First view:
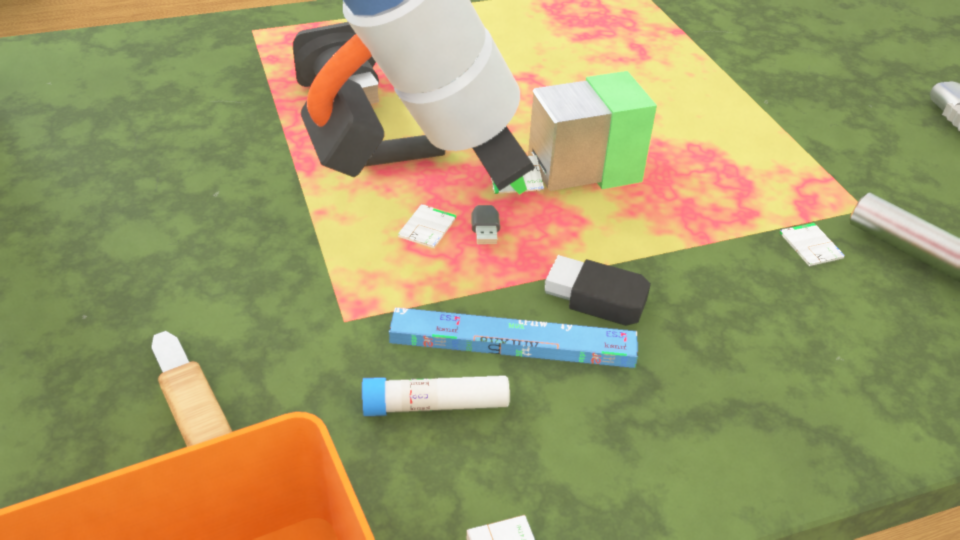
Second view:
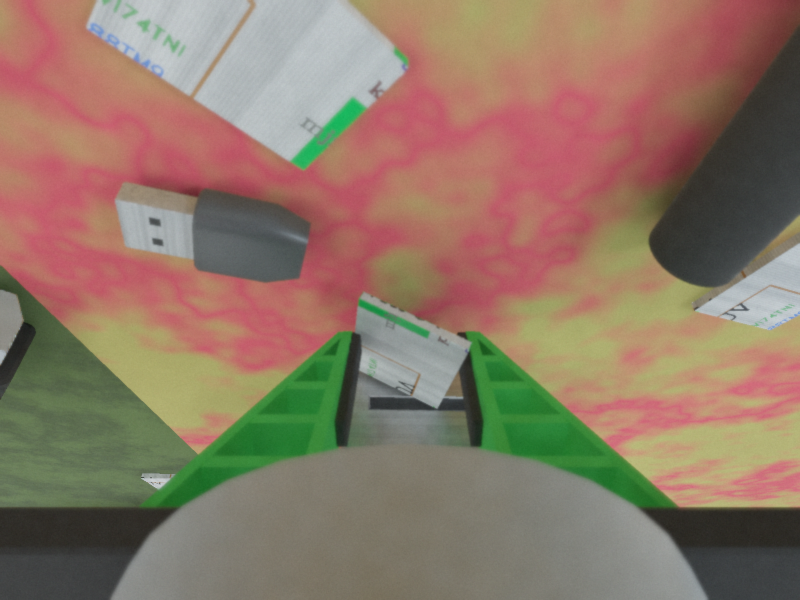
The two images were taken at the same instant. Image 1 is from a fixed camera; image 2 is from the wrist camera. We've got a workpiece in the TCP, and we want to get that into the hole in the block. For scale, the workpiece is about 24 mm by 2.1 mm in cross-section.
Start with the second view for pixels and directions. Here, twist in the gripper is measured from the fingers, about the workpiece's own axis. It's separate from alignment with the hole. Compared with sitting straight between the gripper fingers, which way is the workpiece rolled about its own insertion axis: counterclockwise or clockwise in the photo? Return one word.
clockwise
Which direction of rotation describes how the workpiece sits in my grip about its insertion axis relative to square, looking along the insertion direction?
Clockwise
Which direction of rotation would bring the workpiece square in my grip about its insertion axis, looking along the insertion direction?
Counterclockwise
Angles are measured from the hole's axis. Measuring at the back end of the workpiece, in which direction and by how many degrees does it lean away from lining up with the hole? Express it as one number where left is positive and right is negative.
-6°
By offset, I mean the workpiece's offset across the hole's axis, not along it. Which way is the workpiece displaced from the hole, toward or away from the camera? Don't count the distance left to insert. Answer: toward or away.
away
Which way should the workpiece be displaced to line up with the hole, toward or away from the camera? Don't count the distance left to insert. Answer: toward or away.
toward
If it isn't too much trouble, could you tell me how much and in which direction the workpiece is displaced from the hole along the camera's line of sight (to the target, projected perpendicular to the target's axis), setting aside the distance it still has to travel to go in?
4 mm away from the camera
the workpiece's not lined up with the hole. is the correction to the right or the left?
to the right
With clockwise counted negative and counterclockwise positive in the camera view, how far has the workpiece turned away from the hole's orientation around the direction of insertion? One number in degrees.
-24°
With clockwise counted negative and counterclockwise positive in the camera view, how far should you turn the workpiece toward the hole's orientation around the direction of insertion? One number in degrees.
+24°
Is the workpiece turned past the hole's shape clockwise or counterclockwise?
clockwise
